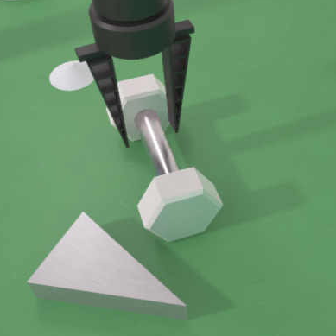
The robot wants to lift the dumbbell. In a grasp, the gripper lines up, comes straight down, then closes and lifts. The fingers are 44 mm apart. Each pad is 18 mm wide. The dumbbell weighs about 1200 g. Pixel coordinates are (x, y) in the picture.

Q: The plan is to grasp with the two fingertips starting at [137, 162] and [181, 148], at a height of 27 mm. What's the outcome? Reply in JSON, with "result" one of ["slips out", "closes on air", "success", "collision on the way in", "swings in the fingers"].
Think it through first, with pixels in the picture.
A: Way in: clear.
The fingers overlap it by 15 mm from their tips.
Width at the pads: 24 mm
Once gripped, the pads press on it head-on.
Weight: about 1200 g
Center of mass: [159, 152], 0 mm horizontally from the middle of where it's gripped
The pads can hold that.
Answer: {"result": "success"}
